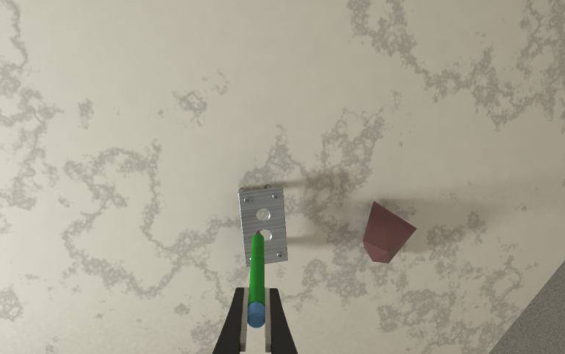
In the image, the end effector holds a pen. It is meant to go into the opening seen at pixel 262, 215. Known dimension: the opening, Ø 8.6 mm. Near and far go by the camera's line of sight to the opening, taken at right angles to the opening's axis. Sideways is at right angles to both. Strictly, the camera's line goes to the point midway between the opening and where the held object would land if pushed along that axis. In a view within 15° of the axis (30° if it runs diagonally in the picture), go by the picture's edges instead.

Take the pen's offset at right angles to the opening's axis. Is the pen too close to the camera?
No.

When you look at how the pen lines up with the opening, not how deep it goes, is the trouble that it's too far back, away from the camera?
Yes

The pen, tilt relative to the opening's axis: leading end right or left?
Right

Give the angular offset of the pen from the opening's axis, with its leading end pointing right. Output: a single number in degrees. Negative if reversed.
10

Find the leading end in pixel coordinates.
[258, 230]

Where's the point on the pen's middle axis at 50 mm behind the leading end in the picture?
[257, 264]

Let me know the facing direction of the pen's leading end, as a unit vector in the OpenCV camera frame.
[-0.01, -0.28, 0.96]

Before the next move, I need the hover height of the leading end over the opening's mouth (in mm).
5 mm

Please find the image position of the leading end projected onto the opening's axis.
[264, 217]

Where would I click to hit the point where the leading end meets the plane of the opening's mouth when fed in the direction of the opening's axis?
[257, 228]

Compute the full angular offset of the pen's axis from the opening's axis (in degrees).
11°

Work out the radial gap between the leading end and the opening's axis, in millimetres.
10 mm
